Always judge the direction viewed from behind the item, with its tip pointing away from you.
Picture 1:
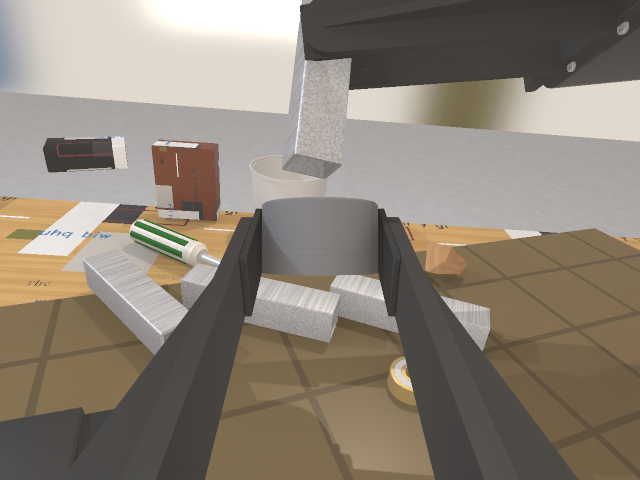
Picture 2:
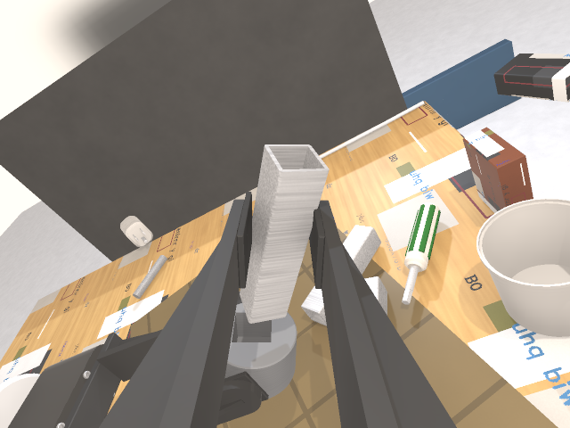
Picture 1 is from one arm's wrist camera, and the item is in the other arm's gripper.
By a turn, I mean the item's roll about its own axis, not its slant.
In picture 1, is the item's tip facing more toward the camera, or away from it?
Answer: Toward
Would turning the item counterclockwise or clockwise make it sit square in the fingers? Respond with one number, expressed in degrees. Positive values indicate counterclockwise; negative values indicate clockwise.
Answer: -19.6
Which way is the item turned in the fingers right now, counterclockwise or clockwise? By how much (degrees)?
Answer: 19.6 deg counterclockwise
